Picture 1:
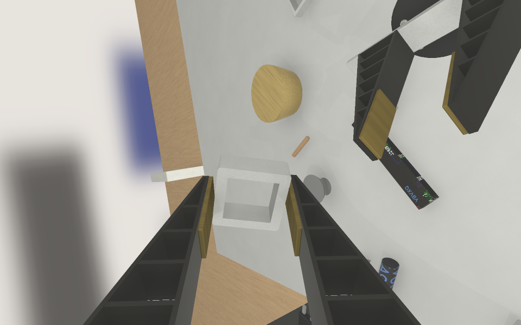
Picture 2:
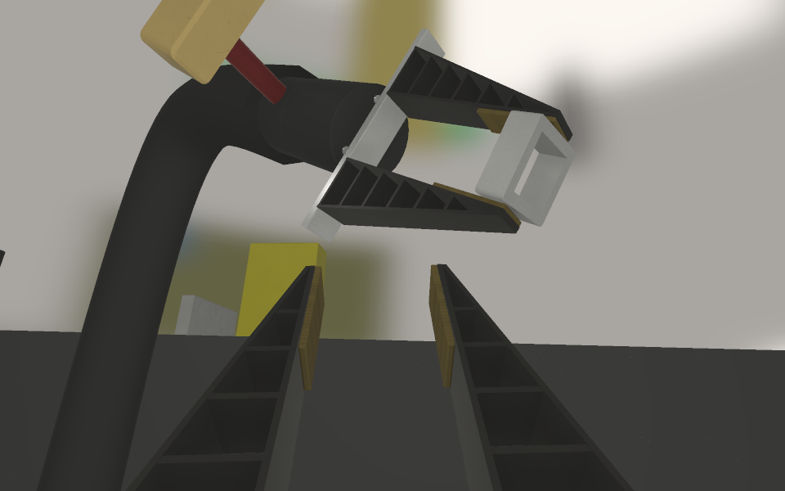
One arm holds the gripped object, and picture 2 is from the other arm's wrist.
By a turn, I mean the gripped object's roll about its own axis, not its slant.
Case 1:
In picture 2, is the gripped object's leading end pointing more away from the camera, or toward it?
Toward
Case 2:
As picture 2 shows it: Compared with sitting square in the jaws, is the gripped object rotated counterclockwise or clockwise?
Counterclockwise
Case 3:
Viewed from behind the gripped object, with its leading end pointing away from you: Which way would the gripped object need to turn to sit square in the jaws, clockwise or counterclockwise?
Counterclockwise
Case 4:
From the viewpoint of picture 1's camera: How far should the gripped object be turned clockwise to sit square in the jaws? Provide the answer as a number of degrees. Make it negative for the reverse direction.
-9
